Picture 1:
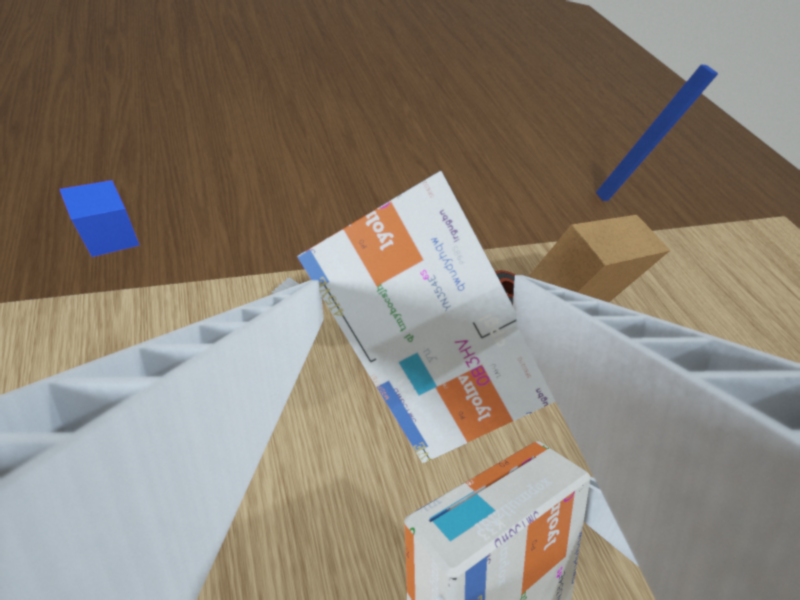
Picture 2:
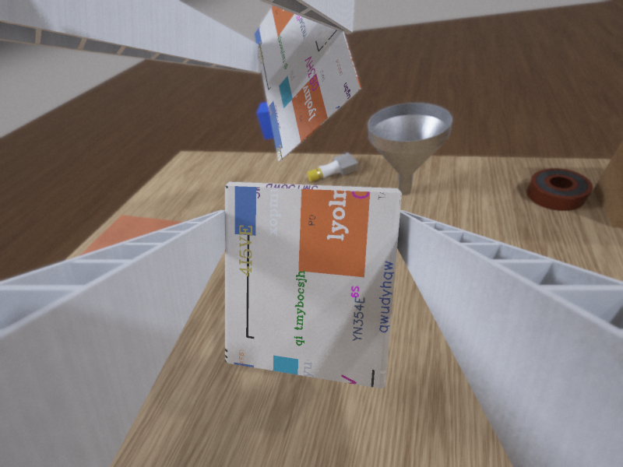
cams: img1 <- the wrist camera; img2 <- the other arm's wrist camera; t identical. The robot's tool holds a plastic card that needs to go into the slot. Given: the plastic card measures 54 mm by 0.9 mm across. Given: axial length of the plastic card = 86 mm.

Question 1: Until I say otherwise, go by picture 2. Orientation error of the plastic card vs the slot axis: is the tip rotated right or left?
right

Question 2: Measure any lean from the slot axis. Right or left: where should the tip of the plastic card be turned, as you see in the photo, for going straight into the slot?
left

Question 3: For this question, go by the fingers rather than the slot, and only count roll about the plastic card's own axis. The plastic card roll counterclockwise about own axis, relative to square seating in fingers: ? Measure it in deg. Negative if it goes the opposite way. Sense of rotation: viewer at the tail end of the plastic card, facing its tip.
-2

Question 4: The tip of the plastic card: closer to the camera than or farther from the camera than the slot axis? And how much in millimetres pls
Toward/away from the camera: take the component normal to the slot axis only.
0.0 mm

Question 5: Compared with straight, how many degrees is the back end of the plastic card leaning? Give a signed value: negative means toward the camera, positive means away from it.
+26°

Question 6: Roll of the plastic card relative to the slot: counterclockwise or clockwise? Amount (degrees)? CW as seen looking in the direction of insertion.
clockwise, 35°

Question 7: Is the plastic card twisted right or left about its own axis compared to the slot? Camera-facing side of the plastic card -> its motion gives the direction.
left
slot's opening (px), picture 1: [487, 485]
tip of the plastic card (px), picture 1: [490, 431]
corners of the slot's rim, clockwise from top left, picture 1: [430, 518], [532, 456], [534, 458], [432, 521]
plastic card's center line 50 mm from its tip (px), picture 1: [421, 310]
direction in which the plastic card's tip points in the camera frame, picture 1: [0.49, 0.86, 0.14]
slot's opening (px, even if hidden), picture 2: [312, 185]
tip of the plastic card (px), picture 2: [314, 130]
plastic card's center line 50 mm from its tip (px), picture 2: [293, 44]
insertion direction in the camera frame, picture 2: [-0.04, 0.99, 0.14]
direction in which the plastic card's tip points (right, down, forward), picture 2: [0.20, 0.93, -0.30]
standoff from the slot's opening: 23.8 mm
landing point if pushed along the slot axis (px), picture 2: [312, 185]
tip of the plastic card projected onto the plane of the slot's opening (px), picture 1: [487, 485]

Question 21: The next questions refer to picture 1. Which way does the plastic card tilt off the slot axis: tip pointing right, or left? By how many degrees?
right, 29°

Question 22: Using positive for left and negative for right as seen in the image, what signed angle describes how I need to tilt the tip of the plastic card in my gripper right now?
29°
